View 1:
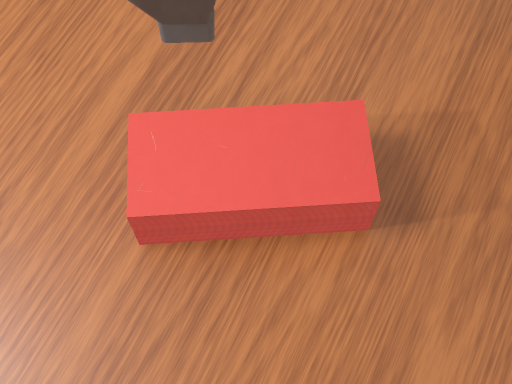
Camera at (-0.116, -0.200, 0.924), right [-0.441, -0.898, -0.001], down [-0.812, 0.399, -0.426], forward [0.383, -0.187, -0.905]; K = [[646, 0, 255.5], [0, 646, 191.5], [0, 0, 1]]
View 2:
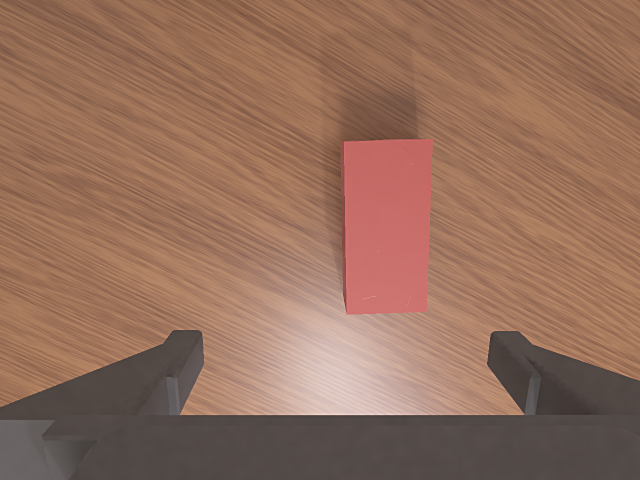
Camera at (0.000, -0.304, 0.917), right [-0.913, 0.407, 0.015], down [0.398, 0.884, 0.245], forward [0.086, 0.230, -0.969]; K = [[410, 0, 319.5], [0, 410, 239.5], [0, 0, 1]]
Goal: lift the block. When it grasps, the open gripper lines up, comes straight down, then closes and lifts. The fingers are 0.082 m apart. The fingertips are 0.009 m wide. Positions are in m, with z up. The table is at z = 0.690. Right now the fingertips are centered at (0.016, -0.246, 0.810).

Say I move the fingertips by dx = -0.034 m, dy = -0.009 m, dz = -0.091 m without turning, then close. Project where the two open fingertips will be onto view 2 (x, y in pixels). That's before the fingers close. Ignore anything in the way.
(304, 213) and (471, 214)

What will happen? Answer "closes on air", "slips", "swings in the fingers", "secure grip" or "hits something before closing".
closes on air

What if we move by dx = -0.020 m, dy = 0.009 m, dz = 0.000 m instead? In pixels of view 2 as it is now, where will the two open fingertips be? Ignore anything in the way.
(278, 347) and (561, 348)

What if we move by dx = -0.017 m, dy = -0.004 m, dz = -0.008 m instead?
(253, 302) and (525, 303)

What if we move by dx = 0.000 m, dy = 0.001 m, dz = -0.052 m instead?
(237, 285) and (436, 286)
